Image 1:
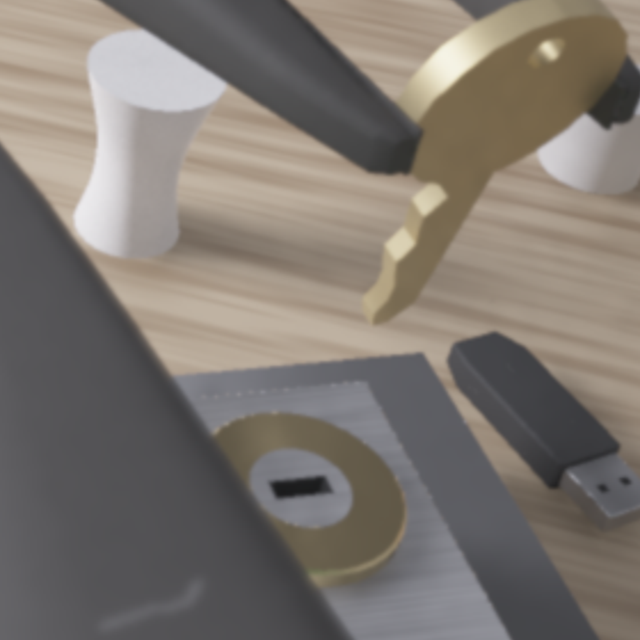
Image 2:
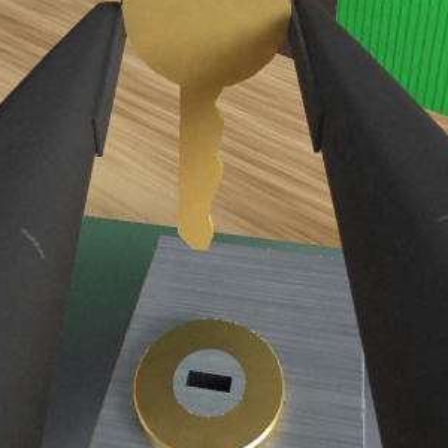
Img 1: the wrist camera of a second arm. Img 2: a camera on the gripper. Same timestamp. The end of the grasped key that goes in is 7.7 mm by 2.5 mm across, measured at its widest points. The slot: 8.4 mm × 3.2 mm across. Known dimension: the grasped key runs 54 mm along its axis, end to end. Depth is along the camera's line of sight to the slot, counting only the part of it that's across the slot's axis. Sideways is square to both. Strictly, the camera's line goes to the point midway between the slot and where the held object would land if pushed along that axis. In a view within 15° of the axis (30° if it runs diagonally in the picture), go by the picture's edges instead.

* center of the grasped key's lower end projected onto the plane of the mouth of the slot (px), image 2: [202, 372]
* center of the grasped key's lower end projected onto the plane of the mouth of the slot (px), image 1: [316, 495]
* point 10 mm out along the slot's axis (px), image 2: [208, 346]
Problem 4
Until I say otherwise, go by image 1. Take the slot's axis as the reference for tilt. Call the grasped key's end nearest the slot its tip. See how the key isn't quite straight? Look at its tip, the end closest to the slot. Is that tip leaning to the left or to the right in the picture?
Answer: Left
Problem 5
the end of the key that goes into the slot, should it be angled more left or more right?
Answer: right
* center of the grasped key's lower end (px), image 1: [374, 315]
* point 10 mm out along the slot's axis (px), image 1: [317, 436]
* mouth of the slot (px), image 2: [209, 381]
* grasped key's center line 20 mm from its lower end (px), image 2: [203, 136]
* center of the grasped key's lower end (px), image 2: [200, 245]
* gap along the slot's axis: 33 mm
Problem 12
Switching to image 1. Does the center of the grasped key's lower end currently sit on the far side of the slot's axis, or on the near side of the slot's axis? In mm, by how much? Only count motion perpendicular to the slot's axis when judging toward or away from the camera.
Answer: 0 mm
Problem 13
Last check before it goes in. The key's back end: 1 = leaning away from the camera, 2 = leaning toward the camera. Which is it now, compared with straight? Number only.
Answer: 2
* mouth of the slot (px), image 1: [300, 487]
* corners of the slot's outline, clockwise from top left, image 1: [267, 481], [325, 475], [334, 493], [276, 500]
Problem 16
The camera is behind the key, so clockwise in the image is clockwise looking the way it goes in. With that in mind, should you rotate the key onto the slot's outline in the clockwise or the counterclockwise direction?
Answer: Rotate it in the clockwise direction.
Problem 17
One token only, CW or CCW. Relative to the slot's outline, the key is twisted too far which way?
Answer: CCW
